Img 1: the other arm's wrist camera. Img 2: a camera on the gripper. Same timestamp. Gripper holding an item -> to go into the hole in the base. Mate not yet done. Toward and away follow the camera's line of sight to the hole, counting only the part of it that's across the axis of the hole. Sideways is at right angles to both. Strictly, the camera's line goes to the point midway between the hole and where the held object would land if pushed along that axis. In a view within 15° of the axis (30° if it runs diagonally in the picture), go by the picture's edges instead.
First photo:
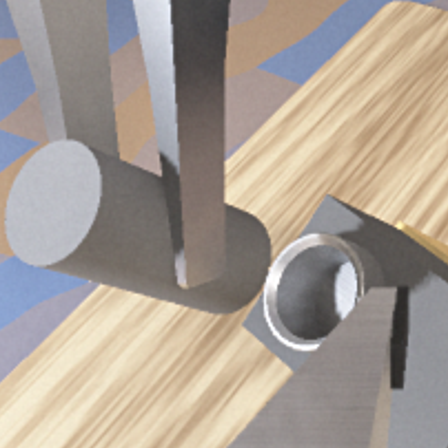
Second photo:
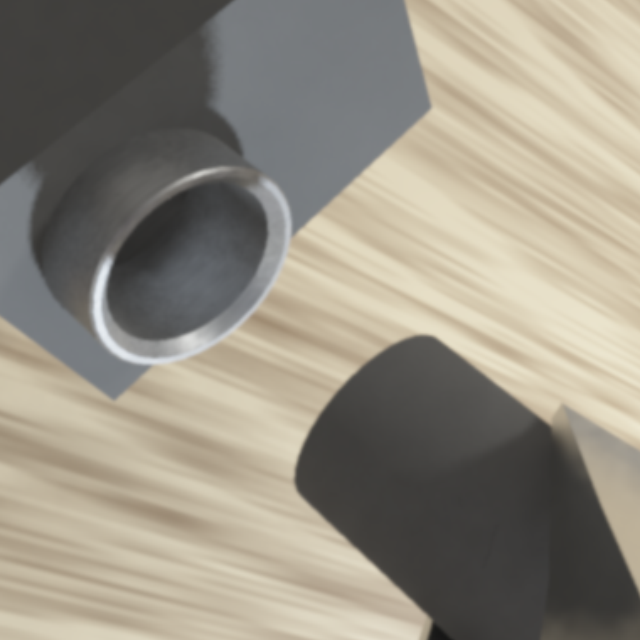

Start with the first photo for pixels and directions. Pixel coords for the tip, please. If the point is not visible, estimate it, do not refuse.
(227, 261)
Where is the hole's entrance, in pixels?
(311, 290)
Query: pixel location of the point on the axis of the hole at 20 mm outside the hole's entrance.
(270, 276)
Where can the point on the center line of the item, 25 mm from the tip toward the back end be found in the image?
(162, 239)
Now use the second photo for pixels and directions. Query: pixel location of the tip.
(375, 419)
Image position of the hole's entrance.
(201, 271)
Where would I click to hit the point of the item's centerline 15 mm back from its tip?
(454, 486)
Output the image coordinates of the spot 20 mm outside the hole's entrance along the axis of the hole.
(286, 343)
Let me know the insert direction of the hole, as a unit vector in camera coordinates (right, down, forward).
[-0.75, -0.55, 0.35]
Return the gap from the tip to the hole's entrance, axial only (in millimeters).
38.6
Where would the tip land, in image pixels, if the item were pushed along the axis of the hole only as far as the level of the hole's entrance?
(201, 271)
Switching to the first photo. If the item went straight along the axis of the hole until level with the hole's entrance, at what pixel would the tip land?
(311, 290)
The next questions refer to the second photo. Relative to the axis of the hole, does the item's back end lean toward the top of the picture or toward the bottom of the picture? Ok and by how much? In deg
0°
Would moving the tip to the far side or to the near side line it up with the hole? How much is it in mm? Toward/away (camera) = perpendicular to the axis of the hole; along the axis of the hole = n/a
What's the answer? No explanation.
0.0 mm
